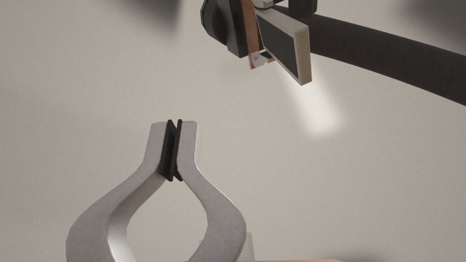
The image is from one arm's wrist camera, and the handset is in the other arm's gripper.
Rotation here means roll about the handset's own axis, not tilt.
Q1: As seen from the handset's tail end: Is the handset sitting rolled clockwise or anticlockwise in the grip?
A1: Clockwise

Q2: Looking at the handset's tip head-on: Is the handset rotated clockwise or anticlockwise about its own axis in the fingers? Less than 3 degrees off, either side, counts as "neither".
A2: Anticlockwise

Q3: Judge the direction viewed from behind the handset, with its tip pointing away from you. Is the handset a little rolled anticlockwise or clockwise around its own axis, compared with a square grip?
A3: Clockwise

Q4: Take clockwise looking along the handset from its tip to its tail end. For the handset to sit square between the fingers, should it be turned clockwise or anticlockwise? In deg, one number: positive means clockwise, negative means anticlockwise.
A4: 9
